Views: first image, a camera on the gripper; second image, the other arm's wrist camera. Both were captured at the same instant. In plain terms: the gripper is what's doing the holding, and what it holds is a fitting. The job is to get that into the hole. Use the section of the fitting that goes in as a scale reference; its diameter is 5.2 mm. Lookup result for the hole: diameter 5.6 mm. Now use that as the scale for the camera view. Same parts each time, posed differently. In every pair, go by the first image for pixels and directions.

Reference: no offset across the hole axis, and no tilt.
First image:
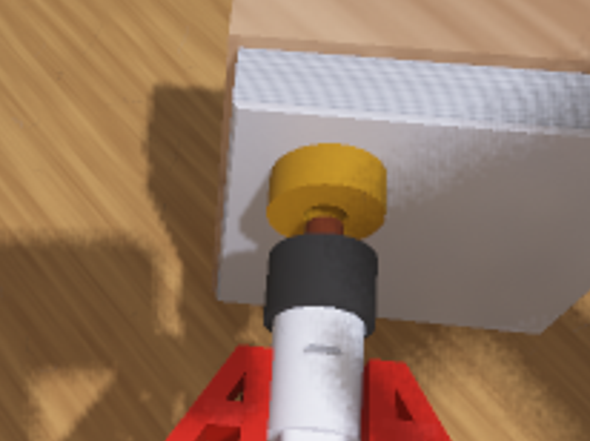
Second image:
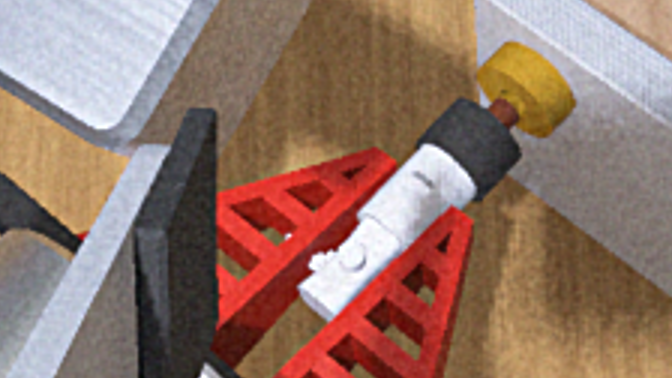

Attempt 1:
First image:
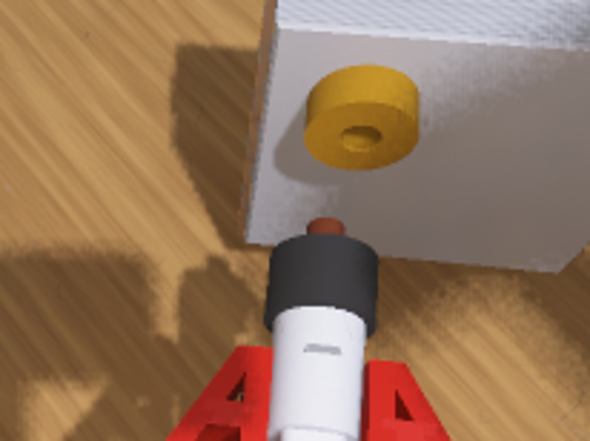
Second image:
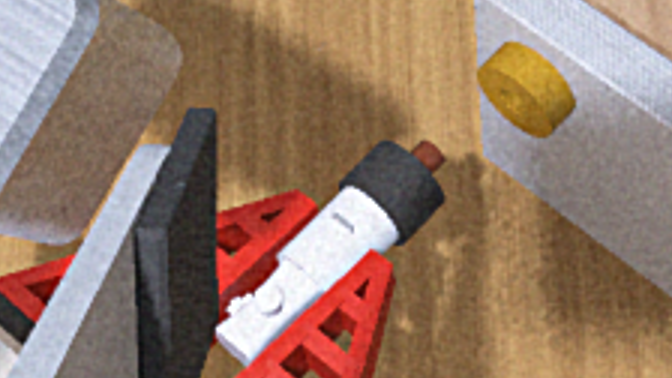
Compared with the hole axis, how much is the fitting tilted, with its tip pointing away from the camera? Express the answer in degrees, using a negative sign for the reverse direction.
1

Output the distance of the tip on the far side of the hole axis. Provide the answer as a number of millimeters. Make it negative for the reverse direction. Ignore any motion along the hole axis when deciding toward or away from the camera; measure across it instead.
-1

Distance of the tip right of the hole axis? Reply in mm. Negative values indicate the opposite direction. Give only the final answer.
-4

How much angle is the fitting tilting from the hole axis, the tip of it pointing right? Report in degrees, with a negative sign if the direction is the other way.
0

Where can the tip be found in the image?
(325, 226)
